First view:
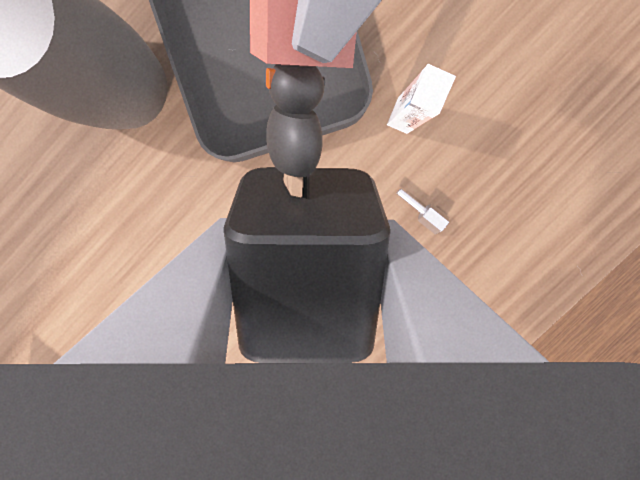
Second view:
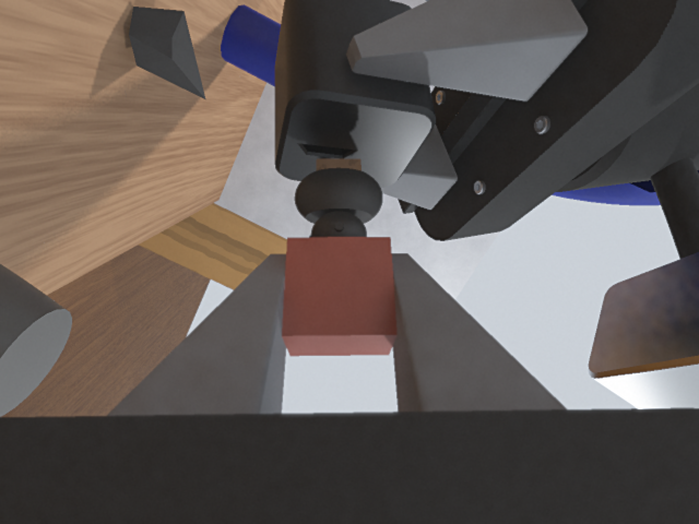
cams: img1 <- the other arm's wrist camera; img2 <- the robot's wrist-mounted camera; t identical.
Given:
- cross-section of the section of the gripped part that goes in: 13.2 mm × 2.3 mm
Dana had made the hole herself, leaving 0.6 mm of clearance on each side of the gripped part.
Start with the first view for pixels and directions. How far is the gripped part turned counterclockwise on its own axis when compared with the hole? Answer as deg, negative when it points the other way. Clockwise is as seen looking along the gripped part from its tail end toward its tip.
14
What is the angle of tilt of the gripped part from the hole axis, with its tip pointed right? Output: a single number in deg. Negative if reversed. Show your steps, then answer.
Tip at (291, 188)
30 mm back along its center line: (296, 64)
If it were straight, that would be at (289, 65)
The difference has a component of 7.3 px right
At about 4.44 px/mm, that's 7.3 / 4.44 = 1.6 mm
Its tail end leans asin(1.6 / 30) = 3° that way, so its tip points left
So: -3
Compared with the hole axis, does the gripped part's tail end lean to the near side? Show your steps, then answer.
If it were straight, the gripped part would be seen about 65° from end-on
It's seen about 69° from end-on
Its tail end leans 69 - 65 = 4° to the far side, so its tip points to the near side
So: no
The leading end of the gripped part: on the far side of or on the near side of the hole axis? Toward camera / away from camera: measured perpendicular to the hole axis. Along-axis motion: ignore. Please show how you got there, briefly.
The first view: tip at (291, 188), hole at (300, 184)
The second view: tip at (338, 161), hole at (326, 151)
Let g be the gap along the axis, d the offset away from the first view's camera, and s the offset to the right in the first view
s ≈ -2.5 mm
In the first view it looks -0.9 mm out along the axis: 0.91 g + 0.42 d + 0.01 s = -0.9
In the second view it looks 3.4 mm across the axis (right is positive): -0.97 d + 0.23 s = 3.4
Solving: g = 0.9 mm, d = -4.1 mm
So: near side
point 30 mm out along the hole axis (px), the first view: (300, 67)
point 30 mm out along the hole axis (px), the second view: (332, 245)
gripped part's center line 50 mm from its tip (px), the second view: (339, 322)
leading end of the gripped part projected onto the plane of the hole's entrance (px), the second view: (338, 158)
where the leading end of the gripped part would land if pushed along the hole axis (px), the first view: (291, 191)
